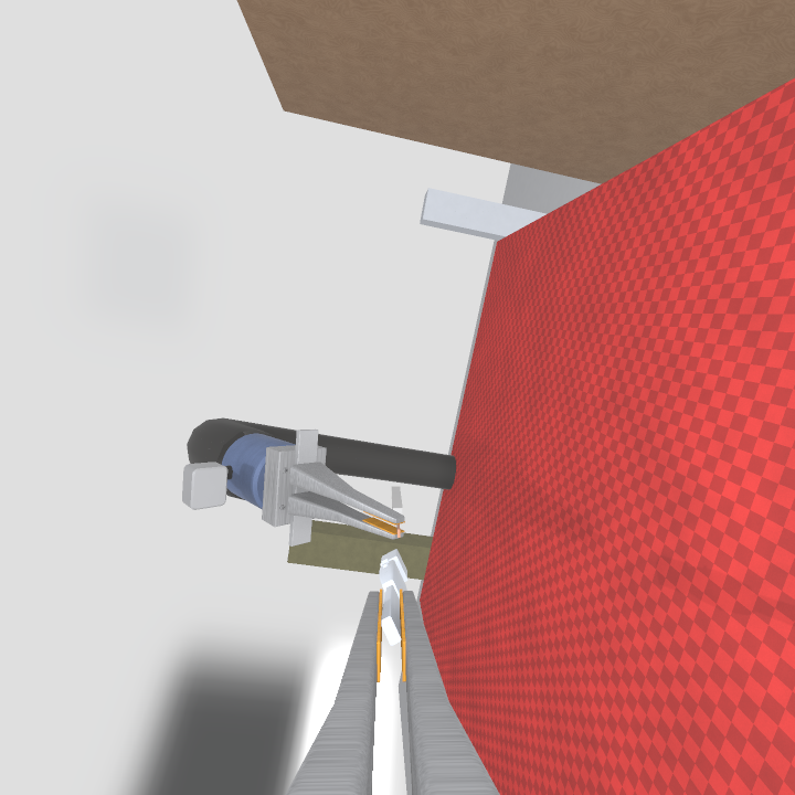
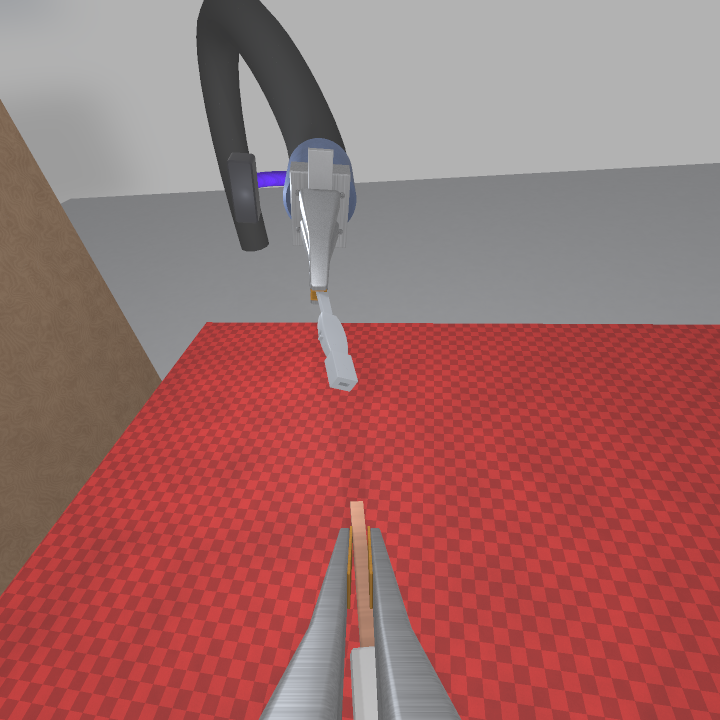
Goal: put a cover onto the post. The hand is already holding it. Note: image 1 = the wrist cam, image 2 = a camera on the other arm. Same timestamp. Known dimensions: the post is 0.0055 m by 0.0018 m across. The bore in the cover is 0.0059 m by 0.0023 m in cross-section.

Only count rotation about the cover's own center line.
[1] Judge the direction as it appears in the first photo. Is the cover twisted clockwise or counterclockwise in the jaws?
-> Counterclockwise

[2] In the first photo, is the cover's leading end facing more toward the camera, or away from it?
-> Away

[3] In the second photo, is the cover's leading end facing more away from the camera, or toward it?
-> Toward

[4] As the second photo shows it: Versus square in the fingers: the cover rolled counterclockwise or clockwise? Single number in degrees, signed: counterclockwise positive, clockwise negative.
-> -26
